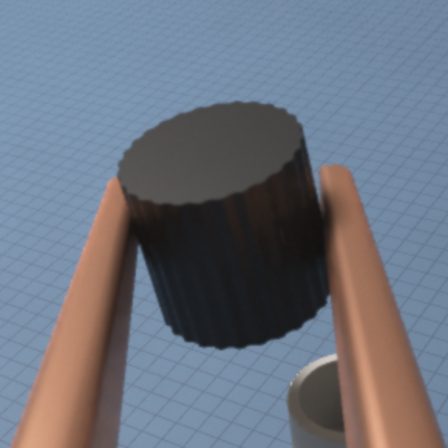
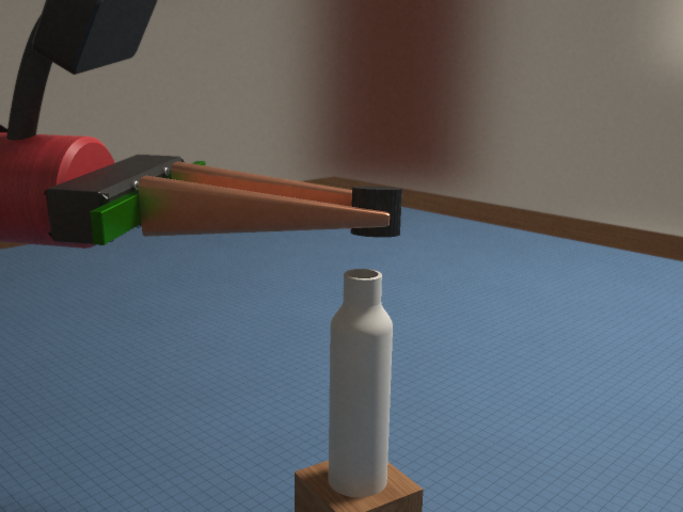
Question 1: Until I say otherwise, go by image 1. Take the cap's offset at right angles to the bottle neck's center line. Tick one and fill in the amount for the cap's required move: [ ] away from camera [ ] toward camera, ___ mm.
Toward camera, 3.7 mm

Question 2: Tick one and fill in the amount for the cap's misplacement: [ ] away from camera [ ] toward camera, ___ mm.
Away from camera, 3.7 mm

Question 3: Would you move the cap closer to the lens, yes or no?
Yes

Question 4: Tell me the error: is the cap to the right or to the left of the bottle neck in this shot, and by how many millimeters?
To the left, 12.8 millimeters

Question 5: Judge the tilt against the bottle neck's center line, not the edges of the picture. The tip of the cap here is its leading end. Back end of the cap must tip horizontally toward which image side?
Right
